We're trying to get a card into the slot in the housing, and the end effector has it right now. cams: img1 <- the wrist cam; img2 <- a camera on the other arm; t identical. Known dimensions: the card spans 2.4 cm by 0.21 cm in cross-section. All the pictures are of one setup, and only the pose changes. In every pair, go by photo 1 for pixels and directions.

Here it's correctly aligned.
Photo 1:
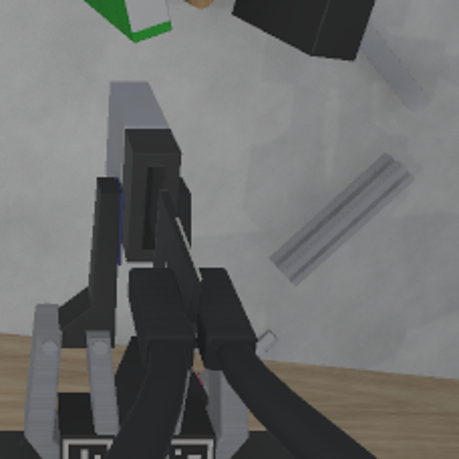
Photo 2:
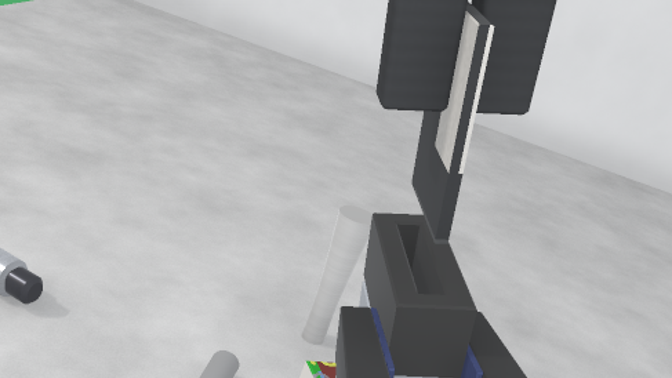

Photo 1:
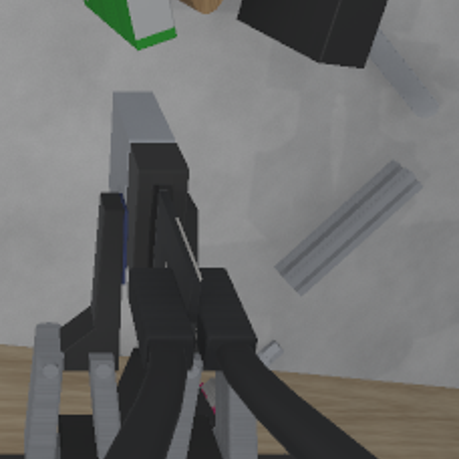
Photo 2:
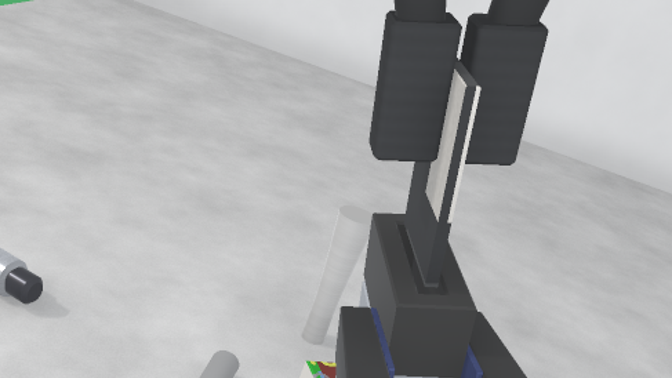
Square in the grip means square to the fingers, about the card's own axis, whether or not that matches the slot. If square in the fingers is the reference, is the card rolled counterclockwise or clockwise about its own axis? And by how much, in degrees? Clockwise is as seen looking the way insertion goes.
0.0°

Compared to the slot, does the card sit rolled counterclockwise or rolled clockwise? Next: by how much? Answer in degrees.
0.0°

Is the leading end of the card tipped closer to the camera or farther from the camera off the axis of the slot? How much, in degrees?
0.0°

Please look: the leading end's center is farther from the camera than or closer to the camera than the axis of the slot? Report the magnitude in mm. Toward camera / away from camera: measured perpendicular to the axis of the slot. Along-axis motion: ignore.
closer, 0.2 mm

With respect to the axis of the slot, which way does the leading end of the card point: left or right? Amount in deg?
left, 0.2°
